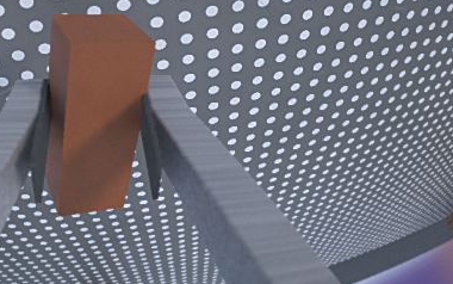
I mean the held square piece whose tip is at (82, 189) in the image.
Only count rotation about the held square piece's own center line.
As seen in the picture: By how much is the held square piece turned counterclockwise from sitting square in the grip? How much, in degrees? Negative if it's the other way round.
+16
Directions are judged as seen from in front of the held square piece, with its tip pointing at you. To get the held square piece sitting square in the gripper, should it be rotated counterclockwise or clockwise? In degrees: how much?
counterclockwise, 16°
